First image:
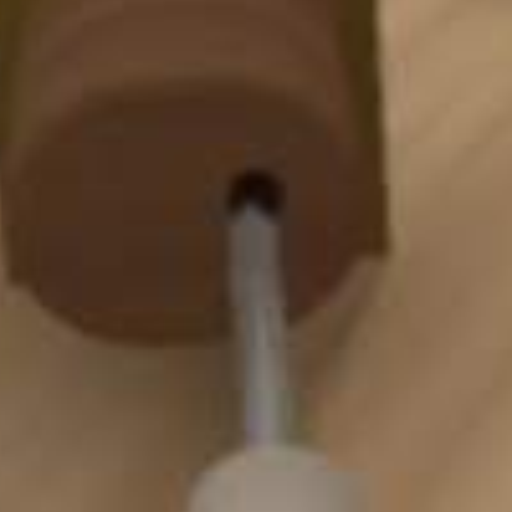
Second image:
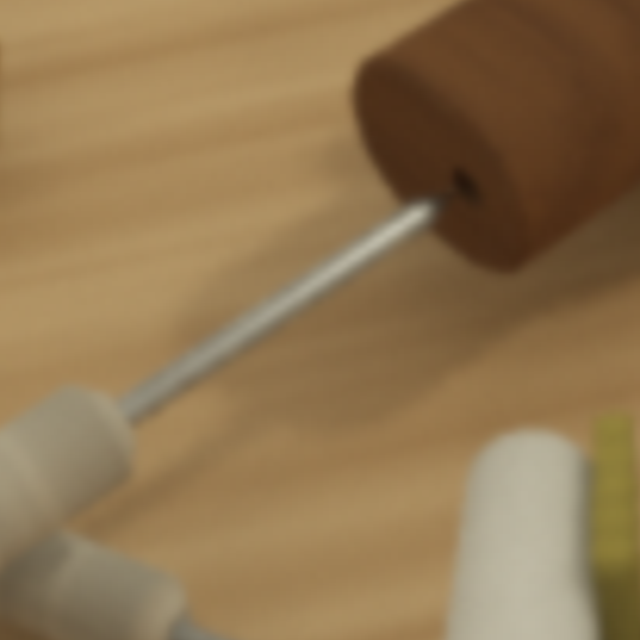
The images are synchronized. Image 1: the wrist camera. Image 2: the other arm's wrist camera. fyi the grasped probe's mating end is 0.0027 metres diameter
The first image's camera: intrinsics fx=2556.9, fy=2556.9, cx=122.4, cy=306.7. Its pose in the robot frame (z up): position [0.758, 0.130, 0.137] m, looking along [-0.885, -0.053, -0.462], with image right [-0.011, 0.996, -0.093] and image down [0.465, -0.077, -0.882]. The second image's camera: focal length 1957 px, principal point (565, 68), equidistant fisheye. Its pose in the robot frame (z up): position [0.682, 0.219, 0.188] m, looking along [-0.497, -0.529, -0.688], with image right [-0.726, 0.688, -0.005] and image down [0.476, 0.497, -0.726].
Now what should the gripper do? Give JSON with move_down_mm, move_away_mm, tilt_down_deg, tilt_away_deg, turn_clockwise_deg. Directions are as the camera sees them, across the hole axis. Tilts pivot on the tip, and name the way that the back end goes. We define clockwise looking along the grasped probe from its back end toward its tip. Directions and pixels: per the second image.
{"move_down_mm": 0.3, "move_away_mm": -0.3, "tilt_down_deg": 0, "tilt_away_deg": 0, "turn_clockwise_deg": 0}
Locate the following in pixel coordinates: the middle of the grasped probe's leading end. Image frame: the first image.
(249, 205)
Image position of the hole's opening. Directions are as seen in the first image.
(255, 196)
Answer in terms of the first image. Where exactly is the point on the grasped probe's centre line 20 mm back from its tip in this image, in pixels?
(262, 358)
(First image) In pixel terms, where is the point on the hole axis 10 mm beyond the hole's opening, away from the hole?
(261, 267)
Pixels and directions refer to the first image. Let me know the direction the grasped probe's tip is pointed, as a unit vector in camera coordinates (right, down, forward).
[0.01, -0.47, 0.88]
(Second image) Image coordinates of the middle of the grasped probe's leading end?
(453, 192)
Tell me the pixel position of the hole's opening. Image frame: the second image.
(467, 188)
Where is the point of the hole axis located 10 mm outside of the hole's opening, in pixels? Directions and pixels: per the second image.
(376, 249)
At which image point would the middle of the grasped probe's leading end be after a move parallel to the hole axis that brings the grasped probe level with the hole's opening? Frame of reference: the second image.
(463, 186)
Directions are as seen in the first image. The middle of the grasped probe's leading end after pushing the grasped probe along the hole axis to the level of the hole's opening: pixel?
(249, 197)
